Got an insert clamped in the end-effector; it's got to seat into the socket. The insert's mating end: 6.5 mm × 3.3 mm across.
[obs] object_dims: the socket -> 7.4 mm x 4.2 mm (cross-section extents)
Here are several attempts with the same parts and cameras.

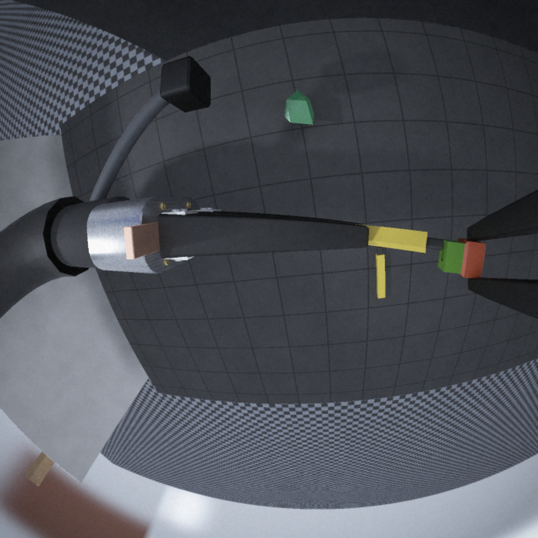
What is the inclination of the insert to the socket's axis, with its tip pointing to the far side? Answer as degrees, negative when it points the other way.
-16.6

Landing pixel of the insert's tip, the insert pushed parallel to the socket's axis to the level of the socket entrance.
[443, 245]

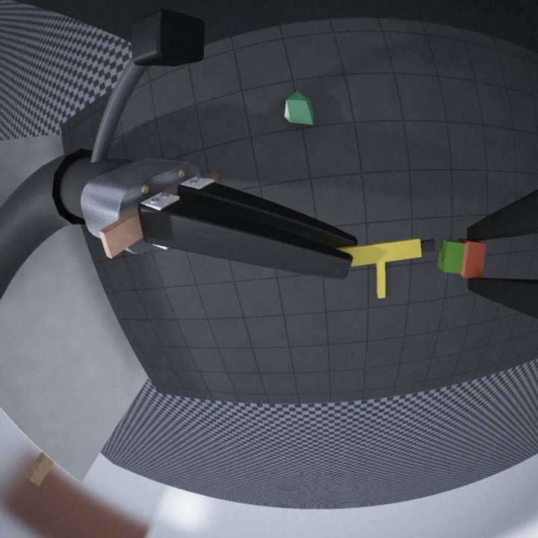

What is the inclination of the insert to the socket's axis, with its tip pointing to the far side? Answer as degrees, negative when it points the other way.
+7.7

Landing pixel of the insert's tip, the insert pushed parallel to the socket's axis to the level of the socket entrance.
[444, 246]
